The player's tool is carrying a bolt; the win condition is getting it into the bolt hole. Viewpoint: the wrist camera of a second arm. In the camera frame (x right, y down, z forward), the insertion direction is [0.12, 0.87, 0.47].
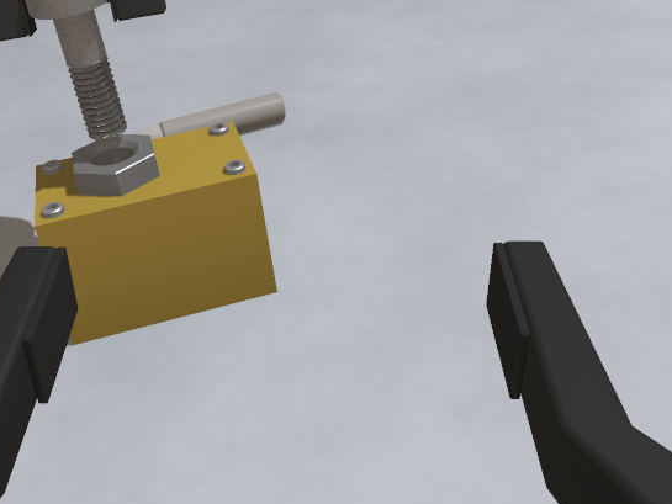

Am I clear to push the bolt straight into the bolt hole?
Yes. It's lined up and straight, so guide it straight in.
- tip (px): (108, 131)
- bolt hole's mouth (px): (112, 152)
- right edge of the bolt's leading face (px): (127, 126)
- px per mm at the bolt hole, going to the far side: 1.4
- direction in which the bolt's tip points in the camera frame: [0.16, 0.87, 0.47]
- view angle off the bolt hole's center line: 65 degrees
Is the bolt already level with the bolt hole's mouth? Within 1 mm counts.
no
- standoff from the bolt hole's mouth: 7 mm
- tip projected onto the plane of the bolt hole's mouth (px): (113, 151)
